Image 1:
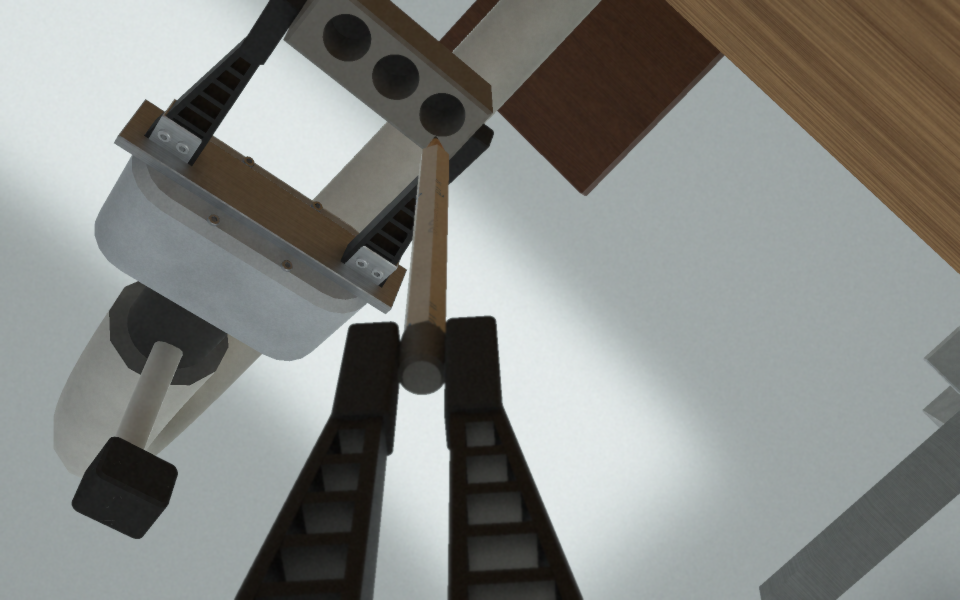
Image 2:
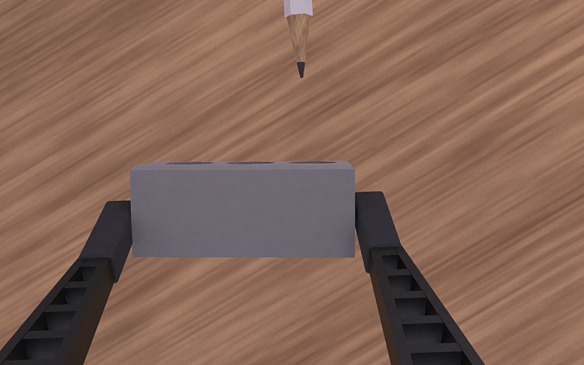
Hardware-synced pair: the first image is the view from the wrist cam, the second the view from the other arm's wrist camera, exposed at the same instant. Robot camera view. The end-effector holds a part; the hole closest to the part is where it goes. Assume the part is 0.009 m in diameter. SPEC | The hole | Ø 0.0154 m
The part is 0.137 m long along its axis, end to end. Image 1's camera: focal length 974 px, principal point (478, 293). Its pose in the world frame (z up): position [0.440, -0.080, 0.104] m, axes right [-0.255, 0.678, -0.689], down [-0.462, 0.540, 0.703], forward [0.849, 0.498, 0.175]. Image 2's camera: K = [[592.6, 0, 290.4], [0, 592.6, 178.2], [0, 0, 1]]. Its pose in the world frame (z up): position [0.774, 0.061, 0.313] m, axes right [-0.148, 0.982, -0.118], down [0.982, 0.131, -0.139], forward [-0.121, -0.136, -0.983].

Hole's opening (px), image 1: (442, 115)
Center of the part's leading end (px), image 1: (435, 137)
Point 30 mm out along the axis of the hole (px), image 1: (440, 151)
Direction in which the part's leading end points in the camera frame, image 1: [-0.02, -0.46, 0.89]
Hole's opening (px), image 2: (312, 162)
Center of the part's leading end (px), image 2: (301, 77)
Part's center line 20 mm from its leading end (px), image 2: (298, 14)
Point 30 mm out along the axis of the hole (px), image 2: (311, 67)
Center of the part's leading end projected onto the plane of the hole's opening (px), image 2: (302, 162)
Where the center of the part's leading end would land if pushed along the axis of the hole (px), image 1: (437, 105)
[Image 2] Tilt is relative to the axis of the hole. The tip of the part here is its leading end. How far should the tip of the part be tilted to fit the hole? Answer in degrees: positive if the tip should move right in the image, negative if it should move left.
-3°
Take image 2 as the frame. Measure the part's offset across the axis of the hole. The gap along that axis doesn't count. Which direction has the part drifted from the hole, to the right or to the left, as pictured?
It has drifted to the left.
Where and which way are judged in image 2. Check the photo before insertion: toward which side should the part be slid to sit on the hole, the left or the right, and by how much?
The right, 3.3 mm
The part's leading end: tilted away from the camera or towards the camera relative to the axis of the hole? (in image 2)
Towards
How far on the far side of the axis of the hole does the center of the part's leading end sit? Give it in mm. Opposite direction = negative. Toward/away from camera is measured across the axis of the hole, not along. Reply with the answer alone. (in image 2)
1.7
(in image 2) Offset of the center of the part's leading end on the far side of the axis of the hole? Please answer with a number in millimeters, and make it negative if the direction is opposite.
1.7
